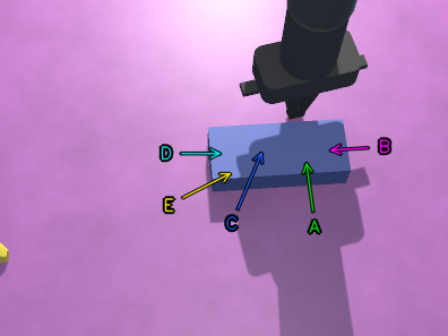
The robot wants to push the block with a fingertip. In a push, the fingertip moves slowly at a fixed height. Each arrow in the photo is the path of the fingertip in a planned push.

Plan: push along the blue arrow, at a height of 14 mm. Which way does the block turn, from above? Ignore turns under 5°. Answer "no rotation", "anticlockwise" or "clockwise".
clockwise
